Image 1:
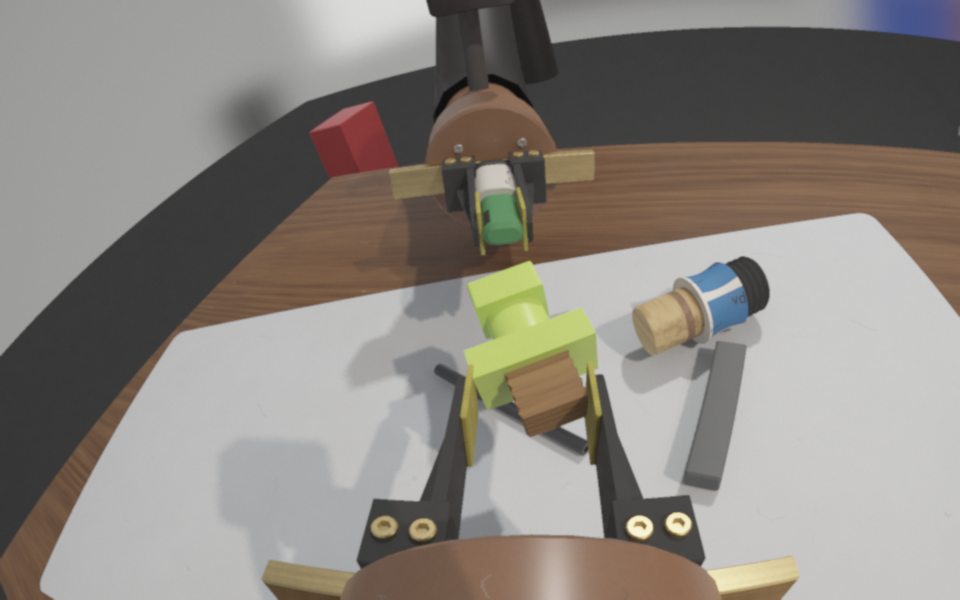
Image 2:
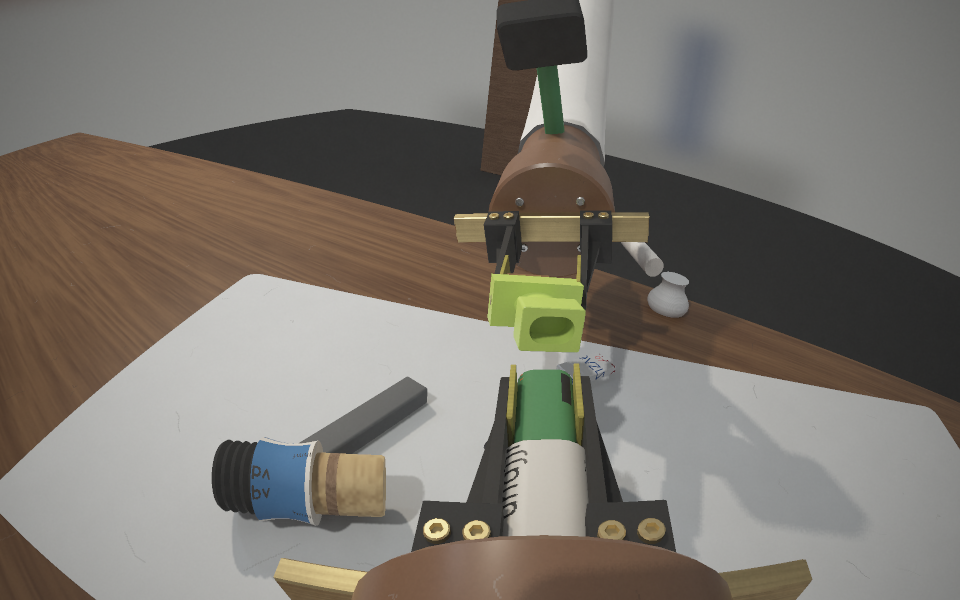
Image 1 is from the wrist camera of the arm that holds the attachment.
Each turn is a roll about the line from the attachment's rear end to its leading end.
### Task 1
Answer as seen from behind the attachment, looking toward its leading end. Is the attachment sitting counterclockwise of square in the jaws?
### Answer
yes

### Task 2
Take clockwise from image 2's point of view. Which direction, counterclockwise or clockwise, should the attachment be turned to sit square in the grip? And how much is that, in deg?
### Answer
8 degrees counterclockwise

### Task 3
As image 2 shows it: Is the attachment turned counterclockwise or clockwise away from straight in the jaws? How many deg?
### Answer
8 degrees clockwise

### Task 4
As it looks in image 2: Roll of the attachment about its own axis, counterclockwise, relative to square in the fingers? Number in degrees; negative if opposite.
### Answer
-8
